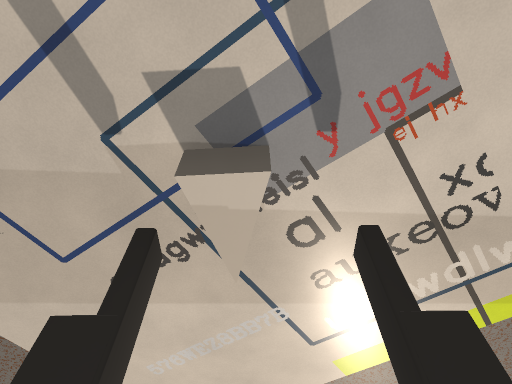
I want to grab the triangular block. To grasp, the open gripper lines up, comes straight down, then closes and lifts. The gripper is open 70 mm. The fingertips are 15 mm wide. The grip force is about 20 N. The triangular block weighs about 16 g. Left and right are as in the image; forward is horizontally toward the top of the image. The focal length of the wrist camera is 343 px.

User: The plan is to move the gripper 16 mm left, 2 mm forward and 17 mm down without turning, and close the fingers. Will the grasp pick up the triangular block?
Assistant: Yes.
